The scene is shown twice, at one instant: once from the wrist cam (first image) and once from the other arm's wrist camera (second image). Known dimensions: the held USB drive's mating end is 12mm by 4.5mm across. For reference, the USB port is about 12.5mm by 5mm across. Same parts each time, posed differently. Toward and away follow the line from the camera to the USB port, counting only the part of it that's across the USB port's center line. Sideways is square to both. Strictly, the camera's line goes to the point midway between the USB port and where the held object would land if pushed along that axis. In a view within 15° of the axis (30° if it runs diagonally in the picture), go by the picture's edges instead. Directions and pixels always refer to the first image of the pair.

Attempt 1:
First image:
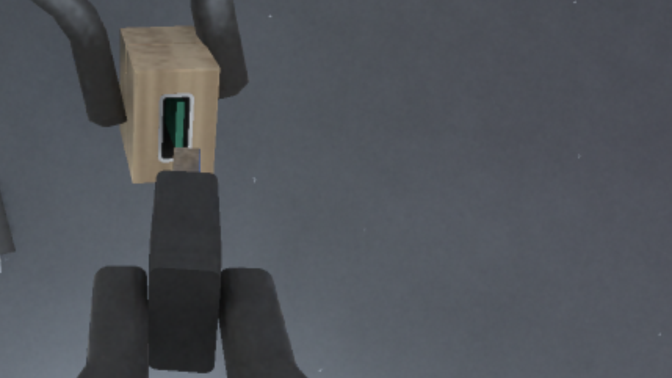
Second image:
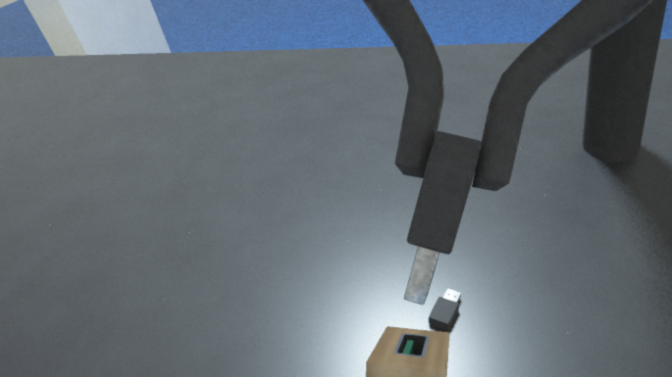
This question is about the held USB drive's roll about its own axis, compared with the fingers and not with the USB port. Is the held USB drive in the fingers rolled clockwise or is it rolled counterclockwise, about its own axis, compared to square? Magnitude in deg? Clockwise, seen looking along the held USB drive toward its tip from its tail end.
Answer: 0°
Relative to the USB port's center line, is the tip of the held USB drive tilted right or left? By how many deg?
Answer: right, 11°
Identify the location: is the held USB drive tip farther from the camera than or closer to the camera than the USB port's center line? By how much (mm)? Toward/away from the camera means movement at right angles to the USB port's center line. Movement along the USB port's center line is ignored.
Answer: farther, 4.5 mm
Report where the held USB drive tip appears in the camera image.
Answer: (185, 177)

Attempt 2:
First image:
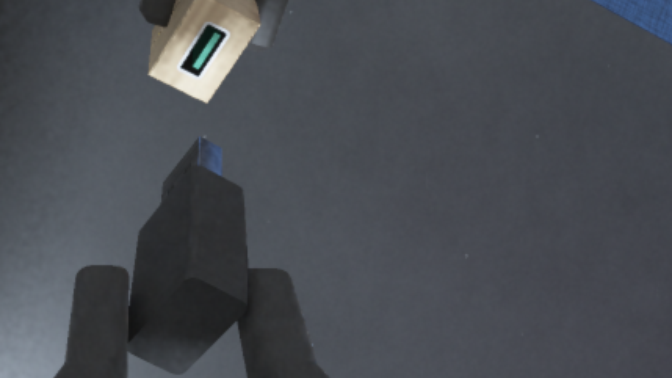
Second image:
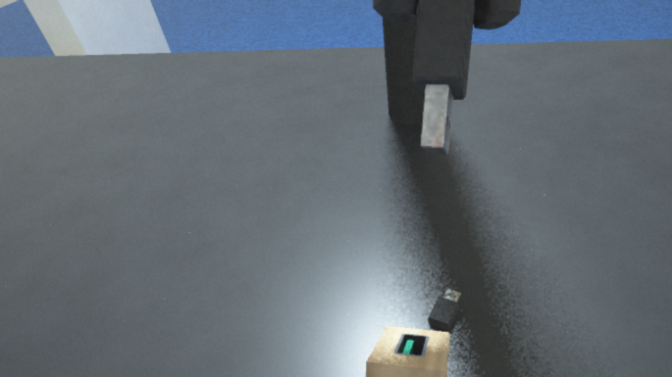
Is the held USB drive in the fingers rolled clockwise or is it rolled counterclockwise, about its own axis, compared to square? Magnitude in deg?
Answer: clockwise, 30°
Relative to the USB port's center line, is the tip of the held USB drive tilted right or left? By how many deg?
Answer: right, 2°
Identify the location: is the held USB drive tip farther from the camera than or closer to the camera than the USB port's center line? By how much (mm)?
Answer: farther, 0.5 mm
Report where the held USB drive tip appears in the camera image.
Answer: (191, 165)

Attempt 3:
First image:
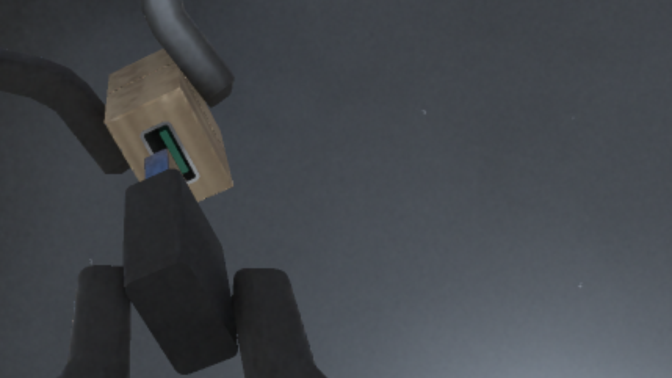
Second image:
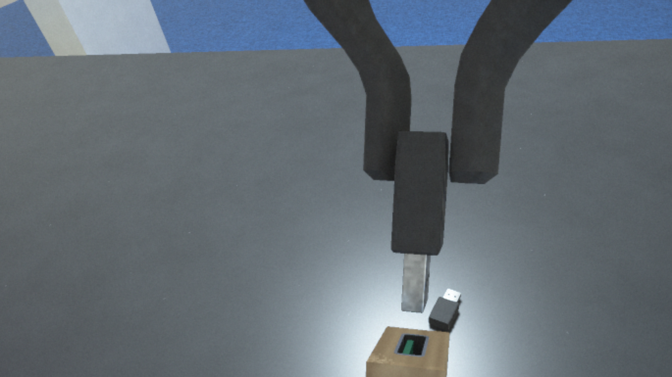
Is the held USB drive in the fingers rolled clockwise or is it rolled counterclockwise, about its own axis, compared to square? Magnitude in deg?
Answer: counterclockwise, 28°
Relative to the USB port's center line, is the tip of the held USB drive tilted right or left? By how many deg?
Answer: 0°
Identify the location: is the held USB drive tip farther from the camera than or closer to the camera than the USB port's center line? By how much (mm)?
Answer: closer, 0.1 mm
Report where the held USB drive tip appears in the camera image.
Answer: (171, 180)

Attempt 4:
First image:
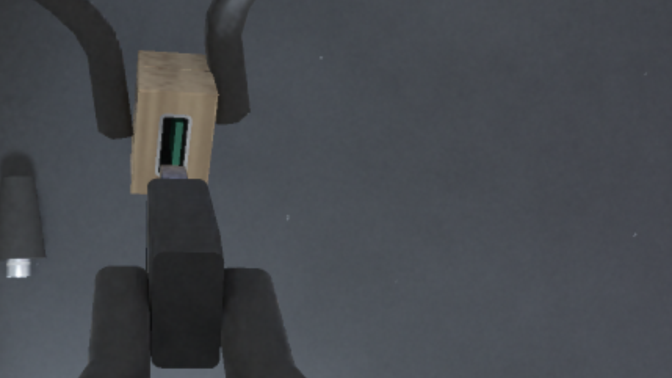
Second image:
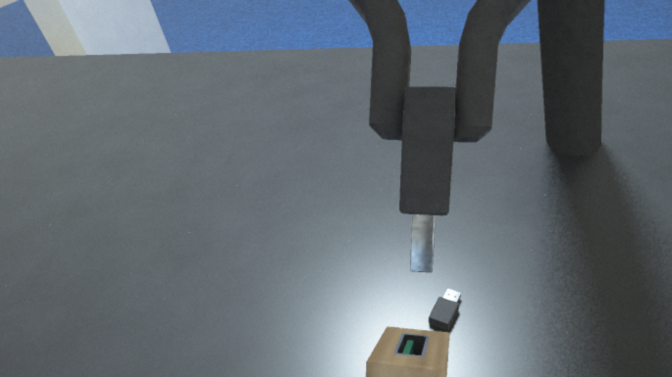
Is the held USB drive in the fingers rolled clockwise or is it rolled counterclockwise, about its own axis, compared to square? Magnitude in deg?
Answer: 0°
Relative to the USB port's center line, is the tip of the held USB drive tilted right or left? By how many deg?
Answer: left, 1°
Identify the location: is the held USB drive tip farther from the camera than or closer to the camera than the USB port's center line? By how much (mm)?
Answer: farther, 1.2 mm
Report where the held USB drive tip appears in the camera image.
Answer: (171, 197)

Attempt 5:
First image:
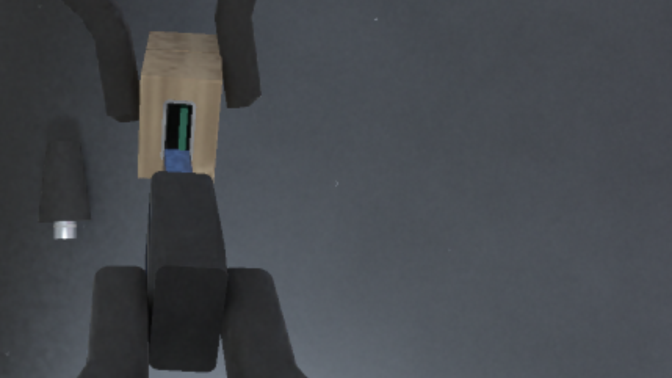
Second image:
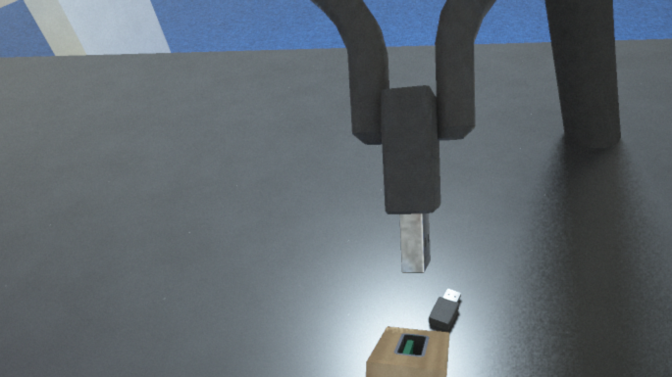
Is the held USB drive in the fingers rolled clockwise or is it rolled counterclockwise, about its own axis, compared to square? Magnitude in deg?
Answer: clockwise, 3°
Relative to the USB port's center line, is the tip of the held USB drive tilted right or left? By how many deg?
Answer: left, 5°
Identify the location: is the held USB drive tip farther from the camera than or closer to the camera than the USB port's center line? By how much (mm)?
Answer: 0.0 mm
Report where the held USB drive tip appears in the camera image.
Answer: (174, 180)
